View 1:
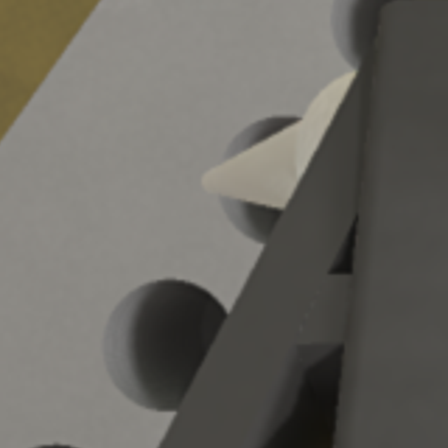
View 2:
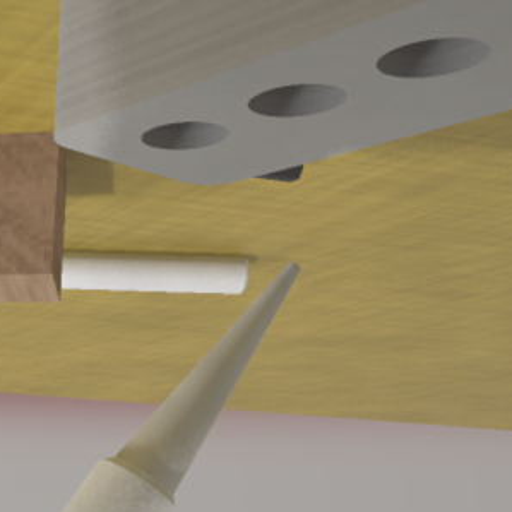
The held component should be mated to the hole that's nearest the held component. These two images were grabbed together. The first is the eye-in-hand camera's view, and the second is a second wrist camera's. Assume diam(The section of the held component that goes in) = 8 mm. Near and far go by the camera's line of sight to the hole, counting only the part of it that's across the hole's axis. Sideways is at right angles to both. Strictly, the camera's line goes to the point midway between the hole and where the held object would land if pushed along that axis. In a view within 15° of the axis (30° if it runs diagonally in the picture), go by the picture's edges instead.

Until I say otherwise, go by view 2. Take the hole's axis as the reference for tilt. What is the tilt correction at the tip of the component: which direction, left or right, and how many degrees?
Left, 31°
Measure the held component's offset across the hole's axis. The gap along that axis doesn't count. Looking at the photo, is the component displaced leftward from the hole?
No
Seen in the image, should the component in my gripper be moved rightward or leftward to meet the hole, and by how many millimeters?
Leftward, 1 mm
